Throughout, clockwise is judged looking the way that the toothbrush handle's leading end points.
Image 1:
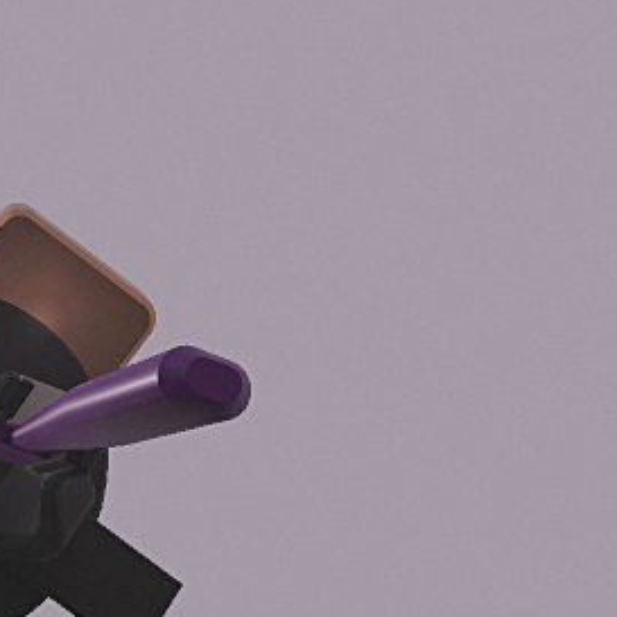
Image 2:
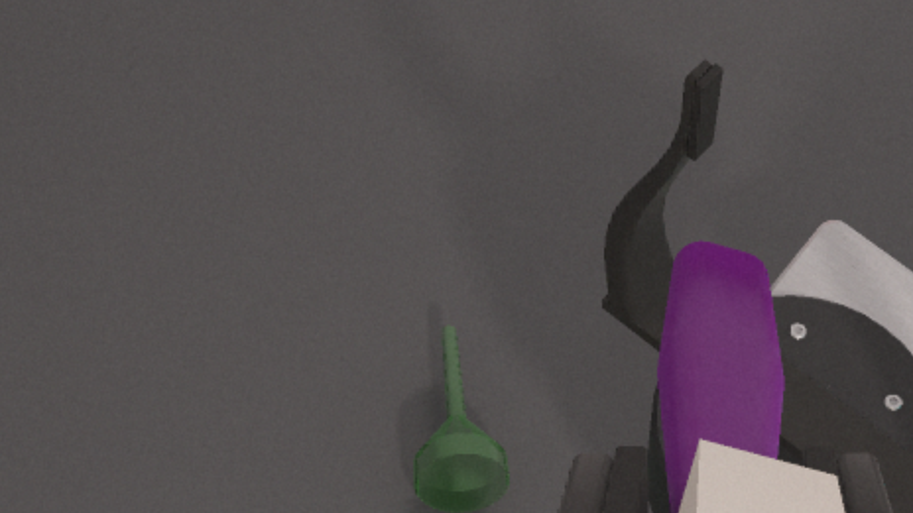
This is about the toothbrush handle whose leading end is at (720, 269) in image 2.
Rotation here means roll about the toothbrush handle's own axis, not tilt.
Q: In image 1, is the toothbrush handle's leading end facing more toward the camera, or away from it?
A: toward
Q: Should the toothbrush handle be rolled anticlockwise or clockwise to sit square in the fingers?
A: anticlockwise
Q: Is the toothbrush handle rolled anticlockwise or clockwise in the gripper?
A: clockwise
